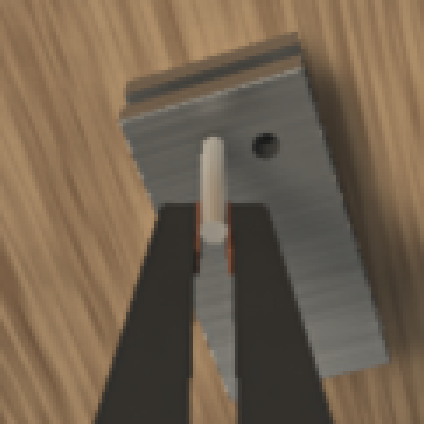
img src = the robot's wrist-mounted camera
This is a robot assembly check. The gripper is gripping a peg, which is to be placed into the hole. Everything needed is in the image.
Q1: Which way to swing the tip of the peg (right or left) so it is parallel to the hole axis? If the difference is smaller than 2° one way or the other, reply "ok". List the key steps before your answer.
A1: Tip at (213, 147)
30 mm back along its center line: (213, 212)
If it were straight, that would be at (212, 220)
The difference has a component of 1.9 px right
At about 5.56 px/mm, that's 1.9 / 5.56 = 0.3 mm
Its tail end leans asin(0.3 / 30) = 1° that way, so its tip points left
Answer: ok
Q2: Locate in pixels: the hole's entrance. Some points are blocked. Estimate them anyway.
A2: (266, 146)
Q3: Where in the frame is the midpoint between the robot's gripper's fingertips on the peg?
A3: (213, 213)
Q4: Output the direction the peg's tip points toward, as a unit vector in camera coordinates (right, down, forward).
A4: [0.00, -0.44, 0.90]
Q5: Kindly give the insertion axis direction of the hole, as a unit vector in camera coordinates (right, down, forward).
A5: [0.01, -0.49, 0.87]
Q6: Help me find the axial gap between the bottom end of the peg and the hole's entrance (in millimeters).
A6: 3.6 mm
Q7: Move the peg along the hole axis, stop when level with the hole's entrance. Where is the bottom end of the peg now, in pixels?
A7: (213, 139)
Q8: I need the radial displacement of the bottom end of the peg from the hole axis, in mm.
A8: 11.1 mm
